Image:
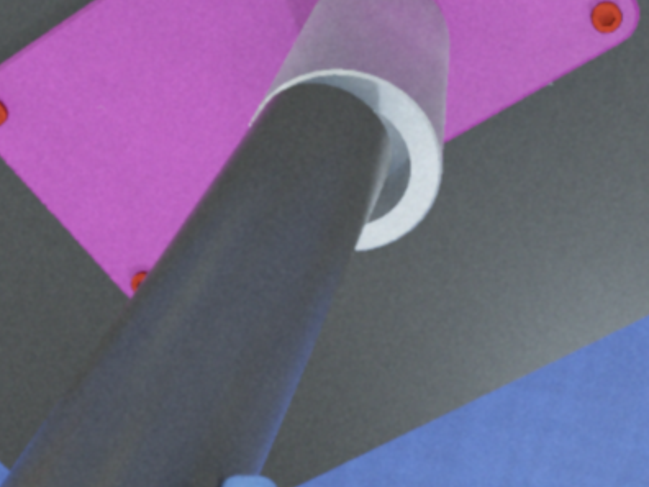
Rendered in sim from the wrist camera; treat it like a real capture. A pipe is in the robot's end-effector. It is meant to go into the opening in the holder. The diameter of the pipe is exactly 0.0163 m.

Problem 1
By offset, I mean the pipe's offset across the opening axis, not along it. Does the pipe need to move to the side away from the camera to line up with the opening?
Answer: Yes
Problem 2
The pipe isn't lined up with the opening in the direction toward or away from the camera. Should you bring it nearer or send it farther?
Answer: Farther
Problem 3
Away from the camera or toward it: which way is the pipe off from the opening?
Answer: toward
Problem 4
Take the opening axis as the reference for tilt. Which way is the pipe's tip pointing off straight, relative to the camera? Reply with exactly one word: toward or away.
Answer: toward
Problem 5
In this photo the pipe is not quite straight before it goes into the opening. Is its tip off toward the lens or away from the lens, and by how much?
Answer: Toward the lens, 11°
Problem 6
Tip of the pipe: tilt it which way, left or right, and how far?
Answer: 6° to the left
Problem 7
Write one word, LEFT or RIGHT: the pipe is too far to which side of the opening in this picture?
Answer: LEFT
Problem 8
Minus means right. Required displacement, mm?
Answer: -2.9 mm
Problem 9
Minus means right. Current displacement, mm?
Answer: 2.9 mm
